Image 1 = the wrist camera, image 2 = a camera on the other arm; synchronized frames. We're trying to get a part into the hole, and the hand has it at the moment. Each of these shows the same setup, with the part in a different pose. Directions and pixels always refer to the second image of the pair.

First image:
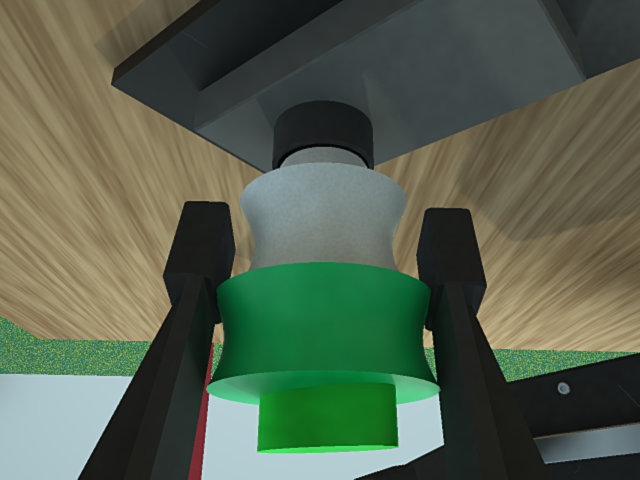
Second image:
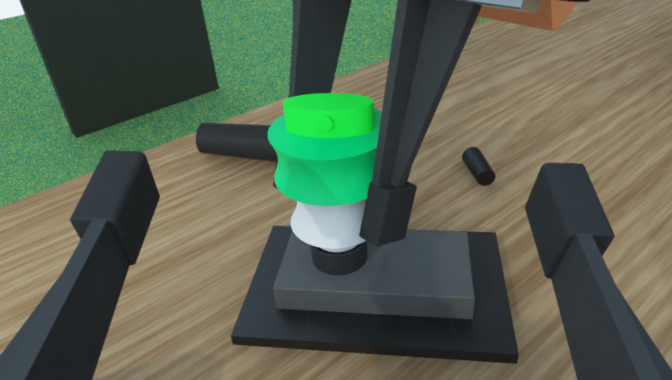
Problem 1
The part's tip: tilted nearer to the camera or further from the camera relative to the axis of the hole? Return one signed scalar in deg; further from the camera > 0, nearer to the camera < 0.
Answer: 0
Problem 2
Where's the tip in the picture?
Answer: (338, 236)
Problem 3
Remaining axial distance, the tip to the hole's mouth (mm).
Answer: 0.2 mm

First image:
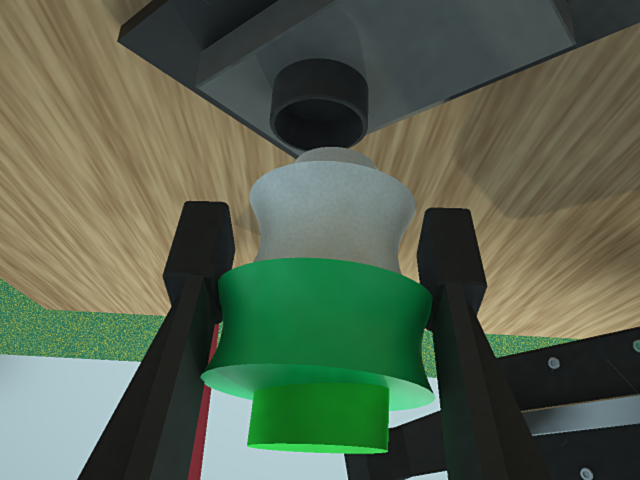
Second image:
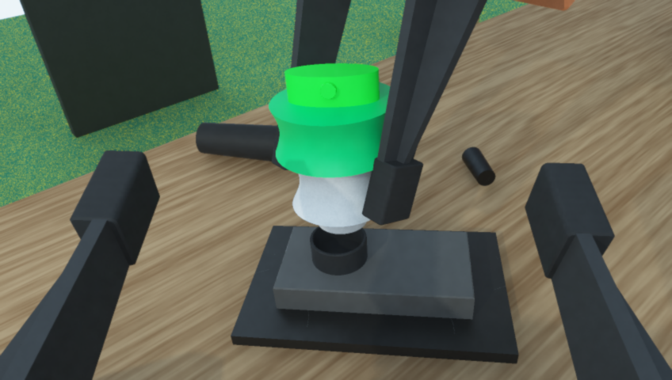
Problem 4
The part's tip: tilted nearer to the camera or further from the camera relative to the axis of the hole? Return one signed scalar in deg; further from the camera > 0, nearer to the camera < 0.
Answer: -3
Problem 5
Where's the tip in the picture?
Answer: (342, 219)
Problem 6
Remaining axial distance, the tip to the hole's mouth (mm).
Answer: 12.4 mm

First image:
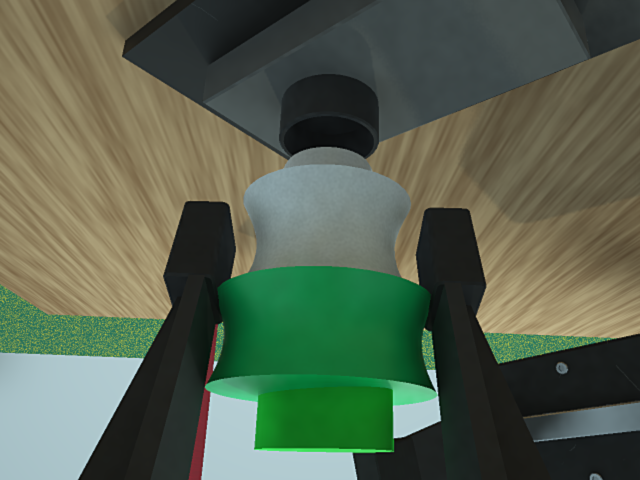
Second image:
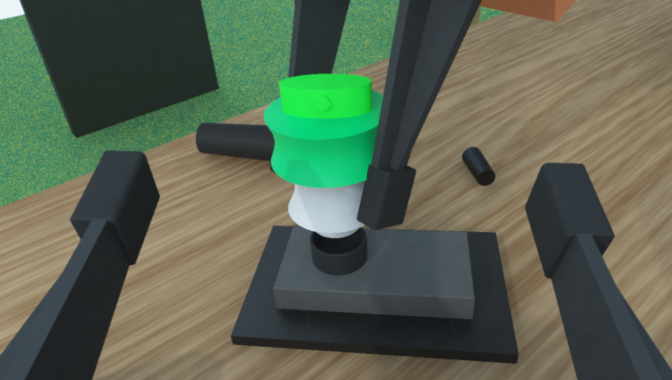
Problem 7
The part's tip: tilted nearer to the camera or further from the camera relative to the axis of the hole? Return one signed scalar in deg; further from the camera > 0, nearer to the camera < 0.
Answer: 0
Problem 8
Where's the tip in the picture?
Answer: (336, 222)
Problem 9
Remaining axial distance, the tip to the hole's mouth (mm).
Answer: 7.8 mm
